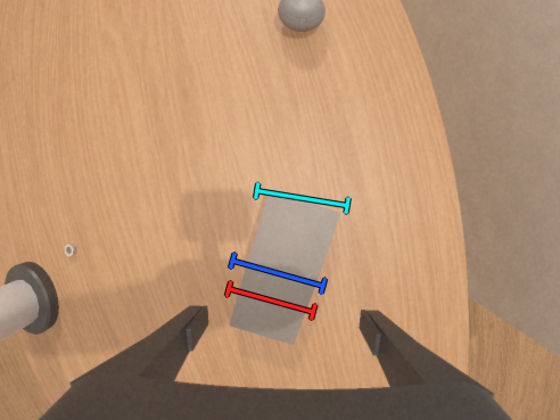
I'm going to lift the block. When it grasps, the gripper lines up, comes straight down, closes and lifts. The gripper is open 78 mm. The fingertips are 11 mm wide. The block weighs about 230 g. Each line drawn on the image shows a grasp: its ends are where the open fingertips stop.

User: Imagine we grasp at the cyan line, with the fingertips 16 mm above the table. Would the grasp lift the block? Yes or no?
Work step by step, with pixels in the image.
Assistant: Open fingertips: (256, 190) and (347, 205)
Way in: clear.
The fingers overlap it by 20 mm from their tips.
They meet a corner or a slope.
That's too steep for friction to hold.
Answer: No
